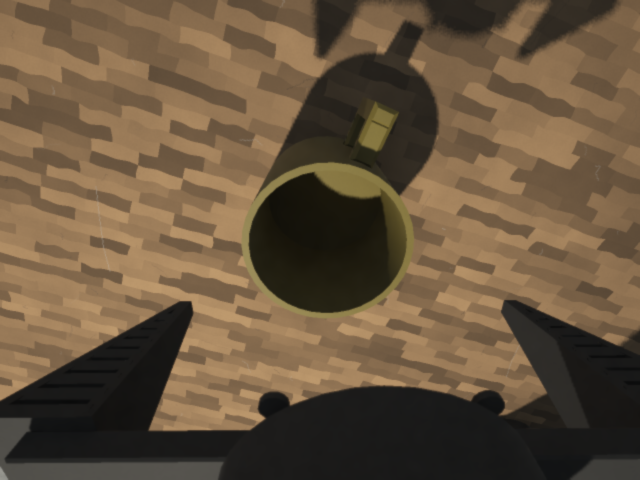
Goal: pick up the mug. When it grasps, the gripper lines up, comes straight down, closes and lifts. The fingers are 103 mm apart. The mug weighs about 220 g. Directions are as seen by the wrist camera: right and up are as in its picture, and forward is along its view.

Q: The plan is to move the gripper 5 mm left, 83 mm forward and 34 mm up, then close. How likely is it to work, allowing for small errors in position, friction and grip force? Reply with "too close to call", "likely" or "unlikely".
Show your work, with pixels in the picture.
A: Open fingertips: [237, 218] and [417, 218]
Their height above the table: 49 mm
Way in: clear.
The fingers overlap it by 31 mm from their tips.
Width at the pads: 83 mm
Once gripped, the pads press on it head-on.
Weight: about 220 g
Center of mass: [329, 206], 5 mm horizontally from the middle of where it's gripped
The pads can hold that.
Answer: likely

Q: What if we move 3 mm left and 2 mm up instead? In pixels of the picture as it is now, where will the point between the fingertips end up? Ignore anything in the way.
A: [339, 301]

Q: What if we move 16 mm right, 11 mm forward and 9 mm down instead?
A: [390, 326]
